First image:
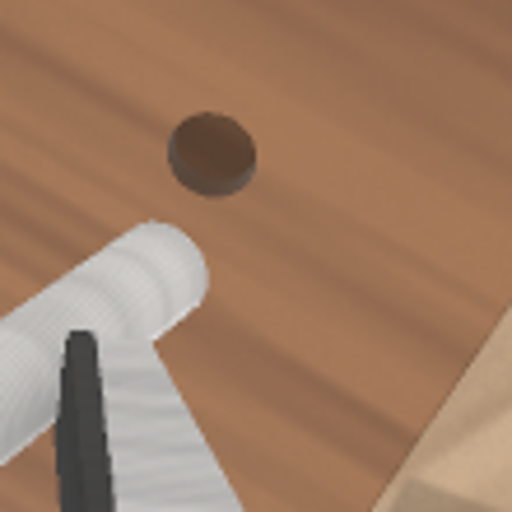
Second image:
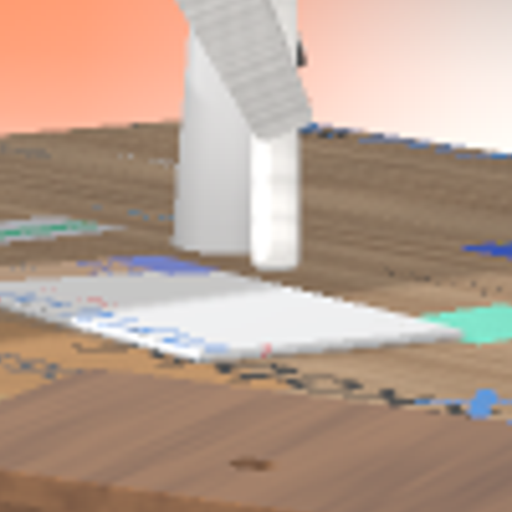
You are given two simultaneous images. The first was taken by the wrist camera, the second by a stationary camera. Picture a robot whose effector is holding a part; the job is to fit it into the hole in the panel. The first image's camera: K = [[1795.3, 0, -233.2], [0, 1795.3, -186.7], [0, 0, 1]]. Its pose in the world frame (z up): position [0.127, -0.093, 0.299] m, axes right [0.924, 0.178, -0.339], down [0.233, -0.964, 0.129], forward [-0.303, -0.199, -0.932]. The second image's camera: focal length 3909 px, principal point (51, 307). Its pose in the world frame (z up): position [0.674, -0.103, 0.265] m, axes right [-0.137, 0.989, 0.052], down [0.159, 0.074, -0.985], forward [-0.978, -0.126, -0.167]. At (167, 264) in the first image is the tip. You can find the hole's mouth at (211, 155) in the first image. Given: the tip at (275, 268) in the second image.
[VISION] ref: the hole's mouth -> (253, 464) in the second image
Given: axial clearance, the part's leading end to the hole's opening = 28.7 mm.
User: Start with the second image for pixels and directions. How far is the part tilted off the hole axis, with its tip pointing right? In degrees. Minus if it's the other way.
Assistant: 3
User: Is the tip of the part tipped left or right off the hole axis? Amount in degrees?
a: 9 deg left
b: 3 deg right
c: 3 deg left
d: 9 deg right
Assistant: b
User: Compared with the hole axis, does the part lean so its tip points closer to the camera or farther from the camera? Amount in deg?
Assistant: closer, 18 deg
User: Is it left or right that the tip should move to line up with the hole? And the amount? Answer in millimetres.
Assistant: left, 1 mm
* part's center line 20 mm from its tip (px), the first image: (22, 374)
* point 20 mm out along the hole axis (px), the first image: (182, 238)
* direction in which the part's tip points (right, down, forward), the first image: [0.61, -0.13, 0.78]
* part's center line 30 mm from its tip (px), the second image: (275, 62)
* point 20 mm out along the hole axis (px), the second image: (262, 328)
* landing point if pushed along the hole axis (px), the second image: (263, 465)
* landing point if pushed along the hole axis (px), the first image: (212, 139)
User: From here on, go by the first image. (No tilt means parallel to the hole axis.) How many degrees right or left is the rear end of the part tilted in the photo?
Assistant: 17° left.
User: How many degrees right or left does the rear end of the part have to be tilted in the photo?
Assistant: 17° right.
